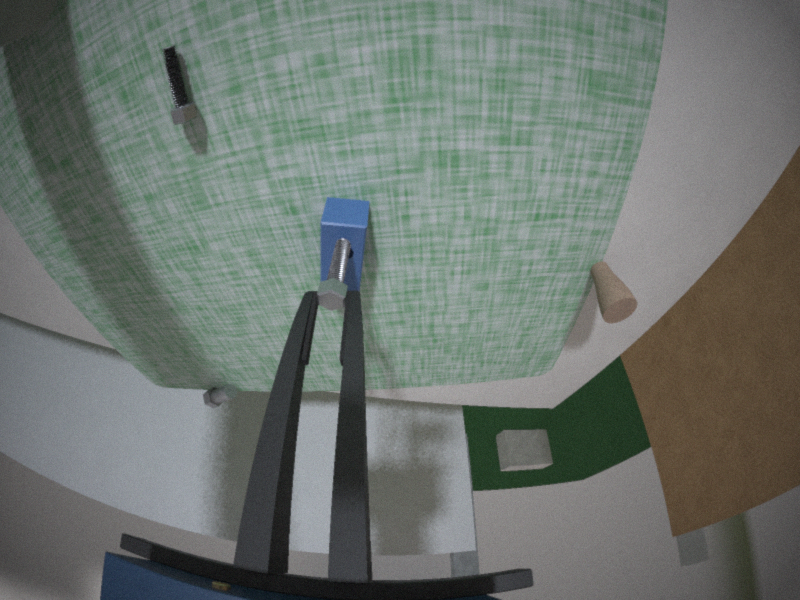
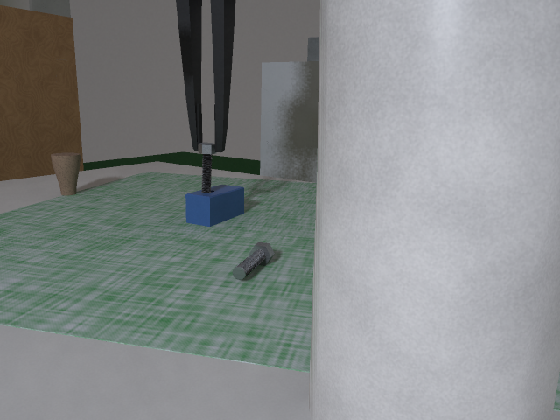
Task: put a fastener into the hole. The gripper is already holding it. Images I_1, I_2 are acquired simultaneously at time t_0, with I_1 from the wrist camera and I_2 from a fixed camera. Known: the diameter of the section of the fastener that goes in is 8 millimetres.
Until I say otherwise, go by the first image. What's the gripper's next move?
Swing the fastener's back end 3° right, pivoting on its tip. Move the fastener 2.0 mm right and 6.3 mm away from the camera. Then slide it straight in.
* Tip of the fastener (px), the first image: (343, 243)
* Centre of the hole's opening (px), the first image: (345, 253)
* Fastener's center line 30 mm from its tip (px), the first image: (334, 285)
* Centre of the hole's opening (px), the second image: (209, 191)
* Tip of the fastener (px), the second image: (206, 192)
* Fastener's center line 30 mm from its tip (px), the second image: (207, 155)
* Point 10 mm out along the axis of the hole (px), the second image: (209, 179)
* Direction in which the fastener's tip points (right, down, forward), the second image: [-0.07, 0.97, 0.25]
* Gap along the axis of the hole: 0.3 mm
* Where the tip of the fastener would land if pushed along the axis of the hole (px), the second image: (206, 192)
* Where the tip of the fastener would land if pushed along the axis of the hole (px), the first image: (343, 243)
